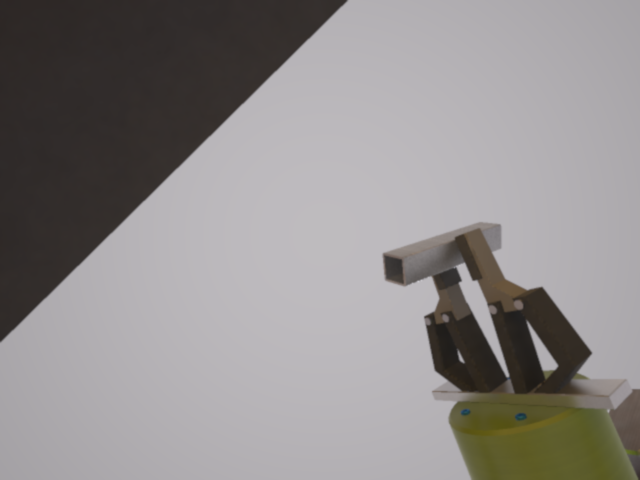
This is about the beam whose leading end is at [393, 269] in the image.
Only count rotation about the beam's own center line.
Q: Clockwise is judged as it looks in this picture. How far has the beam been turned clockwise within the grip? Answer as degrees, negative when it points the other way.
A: +24.6
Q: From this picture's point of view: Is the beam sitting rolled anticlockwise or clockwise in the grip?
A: clockwise
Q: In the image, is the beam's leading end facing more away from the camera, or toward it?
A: toward
